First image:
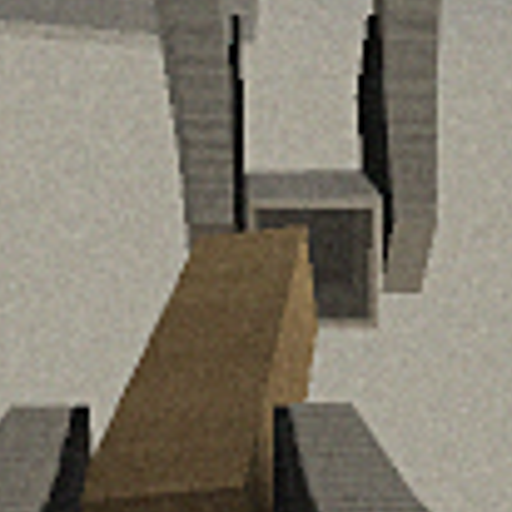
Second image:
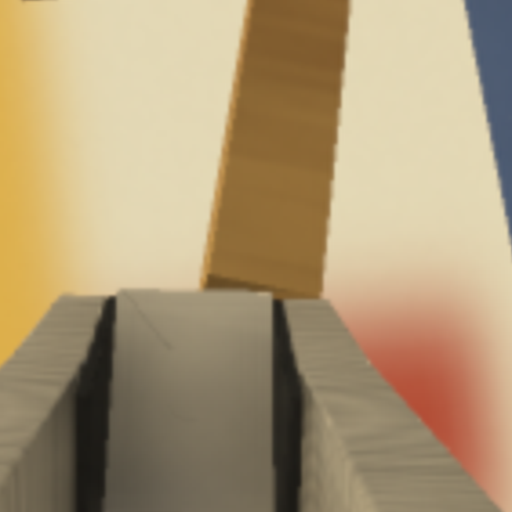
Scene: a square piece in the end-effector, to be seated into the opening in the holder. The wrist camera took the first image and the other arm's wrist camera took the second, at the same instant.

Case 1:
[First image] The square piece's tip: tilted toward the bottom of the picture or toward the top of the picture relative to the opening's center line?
up

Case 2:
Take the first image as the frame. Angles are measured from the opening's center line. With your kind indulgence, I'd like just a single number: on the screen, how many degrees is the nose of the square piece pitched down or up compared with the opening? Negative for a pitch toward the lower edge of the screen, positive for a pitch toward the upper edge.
+5°

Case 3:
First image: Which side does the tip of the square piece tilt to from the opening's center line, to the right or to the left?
right

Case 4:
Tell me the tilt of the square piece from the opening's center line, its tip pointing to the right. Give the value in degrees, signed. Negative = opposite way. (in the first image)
7

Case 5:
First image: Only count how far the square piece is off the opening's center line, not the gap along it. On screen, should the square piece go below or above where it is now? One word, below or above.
above

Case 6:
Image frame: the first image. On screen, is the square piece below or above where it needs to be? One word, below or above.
below

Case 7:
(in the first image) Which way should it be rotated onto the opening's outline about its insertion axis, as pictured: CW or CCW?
CW

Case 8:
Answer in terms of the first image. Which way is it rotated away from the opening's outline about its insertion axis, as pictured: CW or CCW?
CCW

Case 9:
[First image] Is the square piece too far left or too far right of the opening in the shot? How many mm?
Left, 7.6 mm

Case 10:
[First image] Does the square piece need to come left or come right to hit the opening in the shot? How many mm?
Right, 7.6 mm
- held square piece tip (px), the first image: (258, 282)
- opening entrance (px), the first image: (314, 265)
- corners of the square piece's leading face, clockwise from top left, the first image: (198, 237), (304, 225), (317, 328), (213, 339)
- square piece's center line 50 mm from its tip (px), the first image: (218, 413)
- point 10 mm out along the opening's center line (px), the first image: (319, 279)
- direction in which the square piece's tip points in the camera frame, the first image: [0.12, -0.25, 0.96]
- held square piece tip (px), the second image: (254, 312)
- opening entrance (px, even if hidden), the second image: (194, 319)
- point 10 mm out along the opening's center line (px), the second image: (196, 248)
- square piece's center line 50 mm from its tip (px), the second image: (293, 25)
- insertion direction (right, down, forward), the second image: [-0.02, 0.87, -0.50]
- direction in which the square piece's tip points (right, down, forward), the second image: [-0.13, 0.81, -0.57]
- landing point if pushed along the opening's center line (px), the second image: (254, 327)
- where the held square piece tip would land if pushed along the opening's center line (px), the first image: (257, 280)
